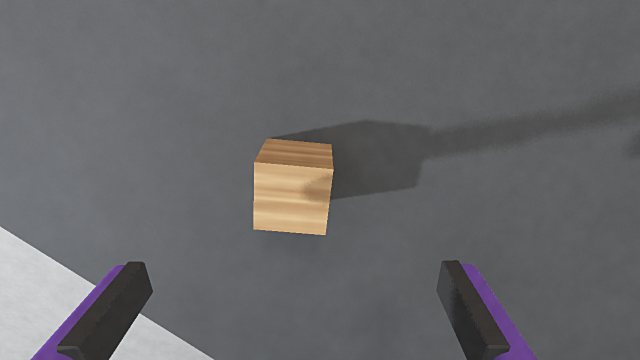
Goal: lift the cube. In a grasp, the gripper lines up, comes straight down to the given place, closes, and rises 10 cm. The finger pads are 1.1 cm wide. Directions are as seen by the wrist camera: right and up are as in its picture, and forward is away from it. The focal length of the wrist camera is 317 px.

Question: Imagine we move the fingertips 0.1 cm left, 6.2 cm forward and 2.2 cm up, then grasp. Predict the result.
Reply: It's held firmly, and lifts cleanly.
